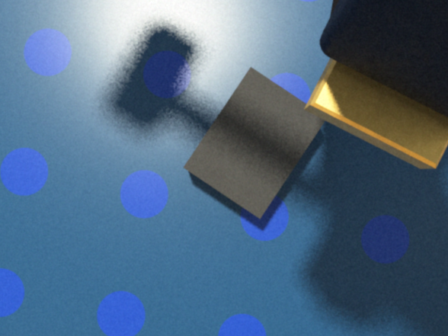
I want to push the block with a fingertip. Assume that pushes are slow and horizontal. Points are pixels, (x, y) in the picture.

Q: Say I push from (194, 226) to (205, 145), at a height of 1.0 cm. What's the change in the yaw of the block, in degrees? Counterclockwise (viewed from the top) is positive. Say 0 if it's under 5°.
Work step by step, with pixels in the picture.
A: In the picture, it goes mostly up.
The center of mass is at (253, 144).
The push's line passes left of the center of mass.
Pushing up, left of the center of mass, turns it clockwise.
Answer: -25
